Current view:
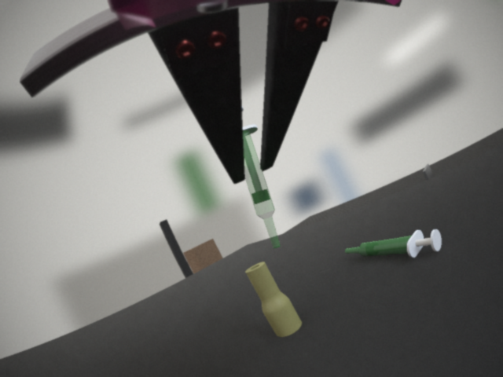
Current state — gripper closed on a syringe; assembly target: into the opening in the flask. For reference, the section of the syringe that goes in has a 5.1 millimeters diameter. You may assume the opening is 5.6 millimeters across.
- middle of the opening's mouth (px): (255, 267)
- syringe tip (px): (276, 247)
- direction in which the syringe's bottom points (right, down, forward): [0.30, 0.95, -0.07]
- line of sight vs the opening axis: 78 degrees
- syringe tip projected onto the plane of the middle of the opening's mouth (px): (280, 253)

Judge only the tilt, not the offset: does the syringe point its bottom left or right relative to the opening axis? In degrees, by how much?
left, 9 degrees

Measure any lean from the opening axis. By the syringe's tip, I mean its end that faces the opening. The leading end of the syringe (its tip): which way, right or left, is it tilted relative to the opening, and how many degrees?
Left, 9°

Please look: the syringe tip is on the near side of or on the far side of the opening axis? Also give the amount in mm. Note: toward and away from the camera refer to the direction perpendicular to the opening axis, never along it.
Can't tell exactly from this view: probably between 4.0 mm to the near side and 7.0 mm to the far side. A closer look or another angle would help.

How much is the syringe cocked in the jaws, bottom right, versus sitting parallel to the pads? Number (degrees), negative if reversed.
-9
